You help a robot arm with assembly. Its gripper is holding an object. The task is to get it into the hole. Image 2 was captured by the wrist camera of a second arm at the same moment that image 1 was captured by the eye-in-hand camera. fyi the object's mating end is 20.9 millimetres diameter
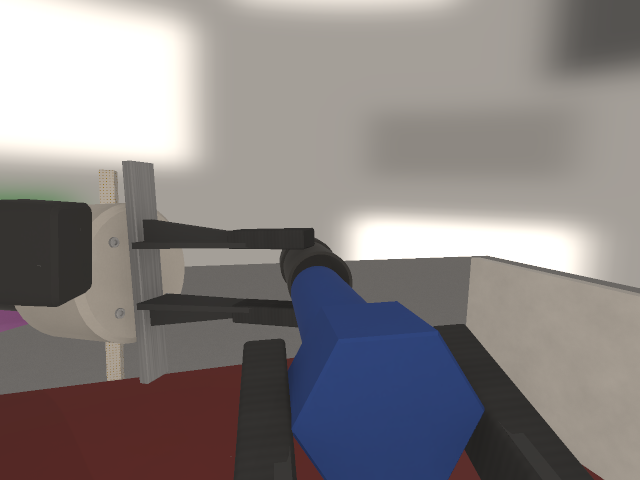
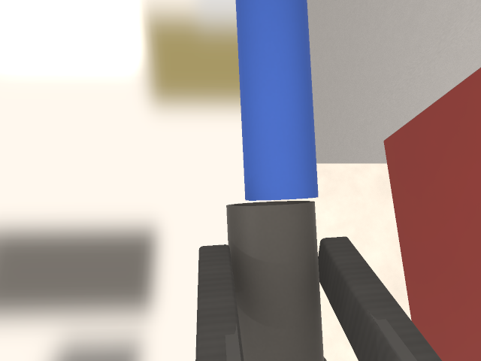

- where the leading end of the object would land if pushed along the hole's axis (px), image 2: [281, 202]
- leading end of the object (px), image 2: [281, 198]
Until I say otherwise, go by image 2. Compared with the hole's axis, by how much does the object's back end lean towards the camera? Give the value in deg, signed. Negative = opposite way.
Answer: 0
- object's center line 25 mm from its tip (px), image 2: [276, 113]
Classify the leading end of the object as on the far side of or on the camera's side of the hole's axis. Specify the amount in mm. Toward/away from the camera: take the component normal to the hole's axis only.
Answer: 1 mm to the camera's side
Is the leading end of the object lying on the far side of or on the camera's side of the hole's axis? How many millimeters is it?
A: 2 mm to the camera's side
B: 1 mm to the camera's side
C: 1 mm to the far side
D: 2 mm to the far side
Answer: B
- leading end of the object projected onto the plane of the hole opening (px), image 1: [317, 291]
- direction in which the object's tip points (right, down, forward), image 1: [-0.13, -0.08, 0.99]
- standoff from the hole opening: 1 mm
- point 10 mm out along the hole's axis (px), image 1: [324, 289]
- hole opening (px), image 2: [269, 203]
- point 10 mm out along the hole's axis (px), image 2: [268, 169]
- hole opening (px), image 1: [320, 283]
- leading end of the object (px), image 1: [317, 292]
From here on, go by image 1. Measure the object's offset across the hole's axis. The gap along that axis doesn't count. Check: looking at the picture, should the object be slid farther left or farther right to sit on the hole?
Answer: Farther right
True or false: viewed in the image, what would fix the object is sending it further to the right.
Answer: True
